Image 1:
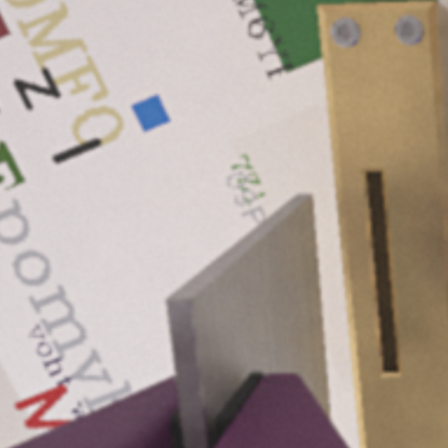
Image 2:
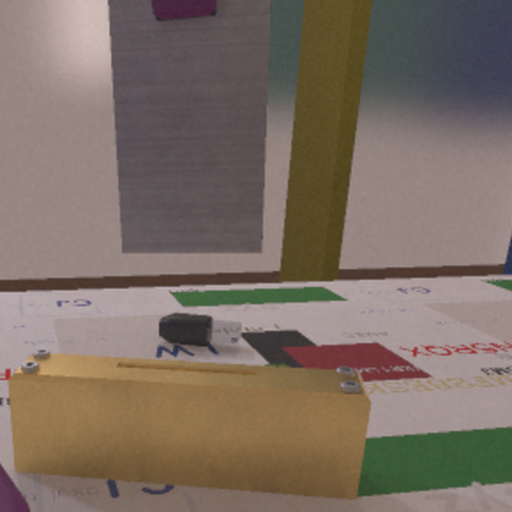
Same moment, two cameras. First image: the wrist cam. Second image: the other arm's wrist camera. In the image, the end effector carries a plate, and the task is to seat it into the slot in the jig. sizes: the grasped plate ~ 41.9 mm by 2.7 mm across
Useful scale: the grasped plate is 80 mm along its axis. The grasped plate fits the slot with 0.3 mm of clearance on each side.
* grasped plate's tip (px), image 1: [315, 311]
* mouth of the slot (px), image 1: [382, 274]
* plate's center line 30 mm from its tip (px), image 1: [284, 358]
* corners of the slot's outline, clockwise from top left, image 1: [365, 171], [381, 171], [398, 373], [382, 374]
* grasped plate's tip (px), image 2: [191, 252]
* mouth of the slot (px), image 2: [187, 368]
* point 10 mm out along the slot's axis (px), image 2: [188, 337]
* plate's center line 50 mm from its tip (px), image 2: [189, 65]
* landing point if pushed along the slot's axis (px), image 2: [187, 361]
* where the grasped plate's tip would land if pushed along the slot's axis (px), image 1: [349, 279]
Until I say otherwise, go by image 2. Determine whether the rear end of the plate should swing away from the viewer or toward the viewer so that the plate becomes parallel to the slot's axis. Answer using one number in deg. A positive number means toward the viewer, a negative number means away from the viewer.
-2.5
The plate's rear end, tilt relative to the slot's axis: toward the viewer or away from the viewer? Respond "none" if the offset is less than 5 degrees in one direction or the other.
none
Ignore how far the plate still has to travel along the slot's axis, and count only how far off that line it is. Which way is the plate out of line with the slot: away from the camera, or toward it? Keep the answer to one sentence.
It is out of line away from the camera.
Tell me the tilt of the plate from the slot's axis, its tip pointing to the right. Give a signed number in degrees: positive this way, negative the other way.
2.8
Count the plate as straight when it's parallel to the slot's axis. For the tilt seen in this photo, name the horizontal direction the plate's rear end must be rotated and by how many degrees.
Right, 2.8°
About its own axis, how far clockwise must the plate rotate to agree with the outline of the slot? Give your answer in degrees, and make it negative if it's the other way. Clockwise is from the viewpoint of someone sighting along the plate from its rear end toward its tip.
-1.5
